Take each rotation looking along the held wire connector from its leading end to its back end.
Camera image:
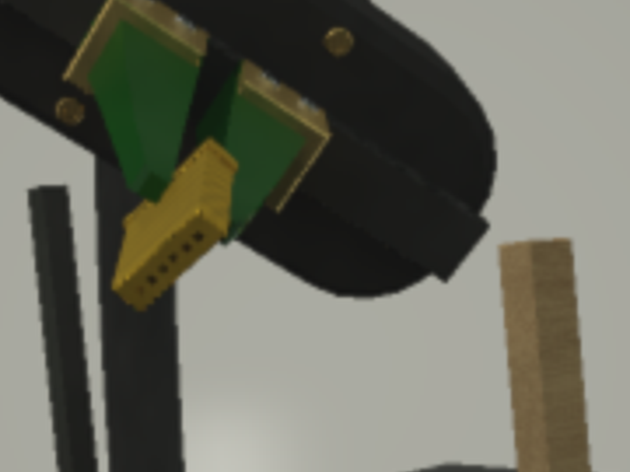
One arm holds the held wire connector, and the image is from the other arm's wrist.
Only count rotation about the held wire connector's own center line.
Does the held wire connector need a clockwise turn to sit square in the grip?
No
